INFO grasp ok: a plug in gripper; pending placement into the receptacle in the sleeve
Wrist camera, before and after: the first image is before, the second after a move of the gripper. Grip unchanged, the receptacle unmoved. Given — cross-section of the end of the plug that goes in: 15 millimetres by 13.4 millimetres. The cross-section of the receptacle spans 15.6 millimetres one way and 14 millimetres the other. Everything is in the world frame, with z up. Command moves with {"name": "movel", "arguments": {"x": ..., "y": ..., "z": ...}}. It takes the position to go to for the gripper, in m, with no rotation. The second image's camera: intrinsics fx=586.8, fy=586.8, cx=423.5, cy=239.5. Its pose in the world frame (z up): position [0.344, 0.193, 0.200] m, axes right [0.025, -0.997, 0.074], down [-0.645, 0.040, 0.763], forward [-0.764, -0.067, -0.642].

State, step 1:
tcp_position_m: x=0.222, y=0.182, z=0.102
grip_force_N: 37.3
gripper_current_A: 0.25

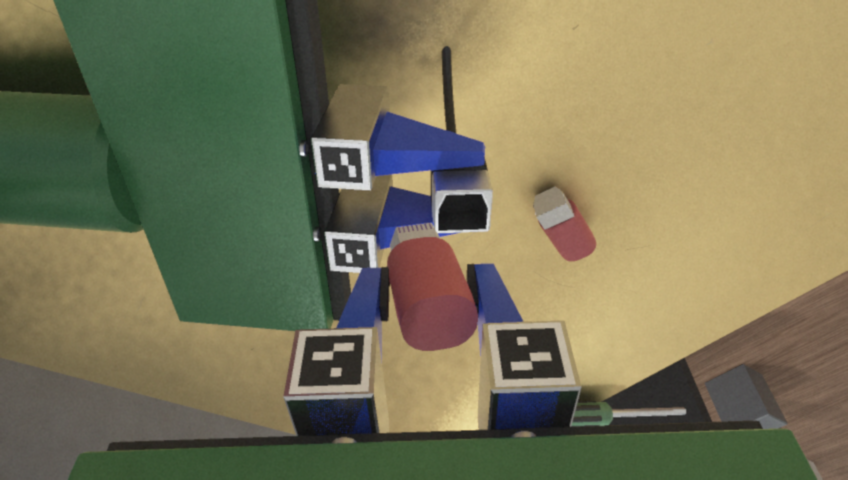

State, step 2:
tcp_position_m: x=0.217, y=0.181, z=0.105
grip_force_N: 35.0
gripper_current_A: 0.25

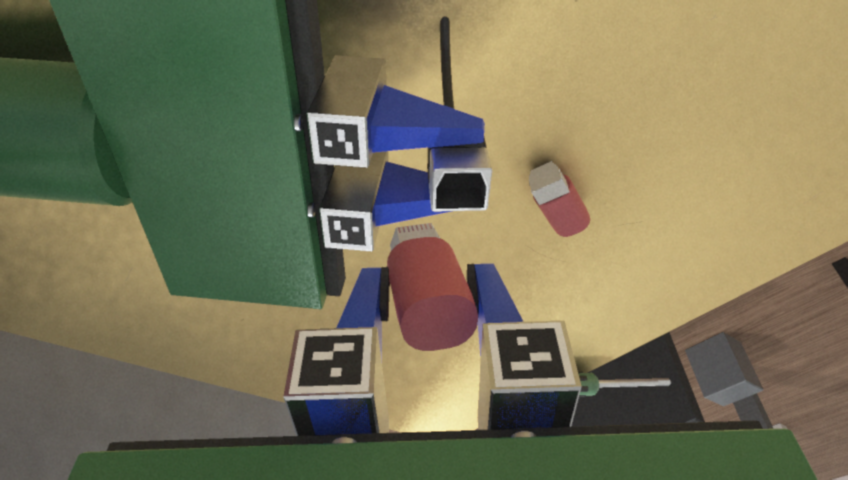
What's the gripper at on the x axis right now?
0.217
